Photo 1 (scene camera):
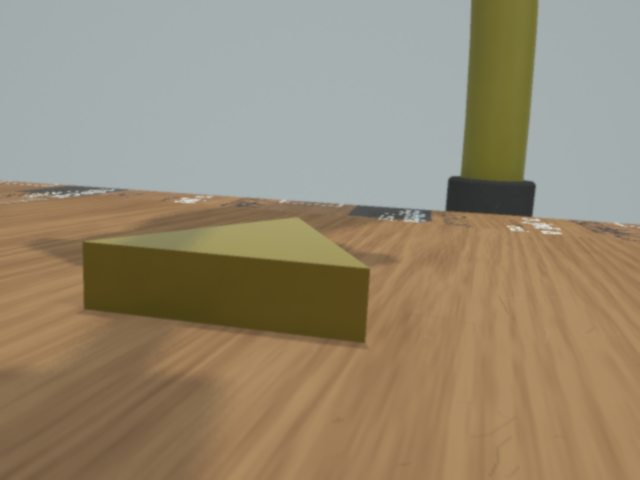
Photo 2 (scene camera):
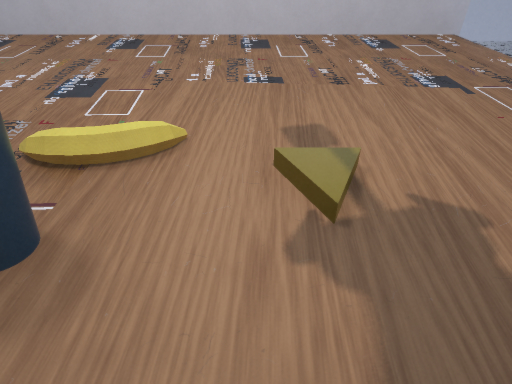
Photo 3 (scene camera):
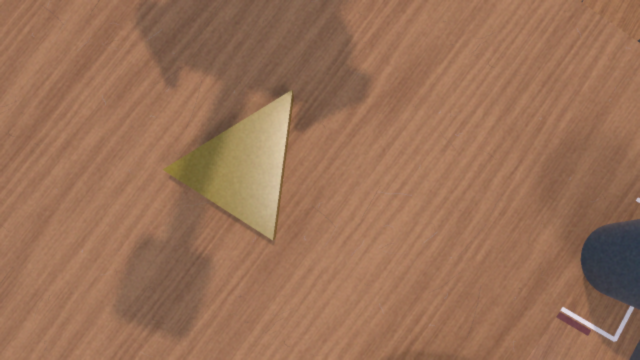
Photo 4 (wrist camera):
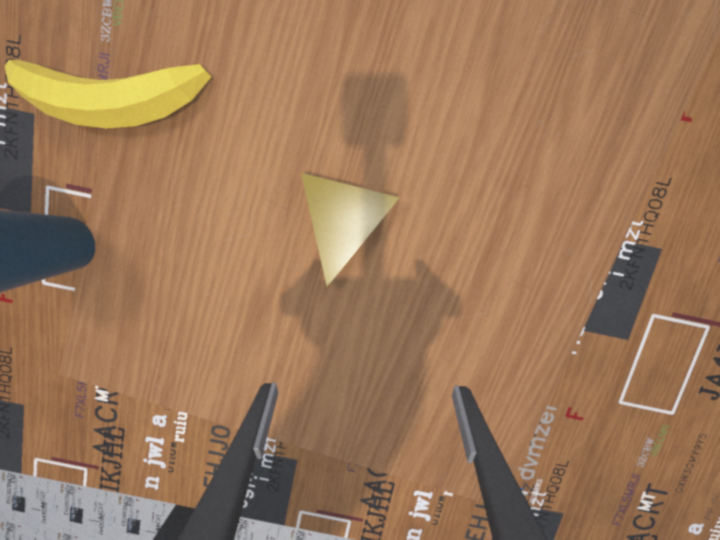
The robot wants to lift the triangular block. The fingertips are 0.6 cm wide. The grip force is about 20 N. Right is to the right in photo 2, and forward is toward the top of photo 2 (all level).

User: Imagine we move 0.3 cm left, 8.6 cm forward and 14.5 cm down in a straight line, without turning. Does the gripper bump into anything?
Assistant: Yes.
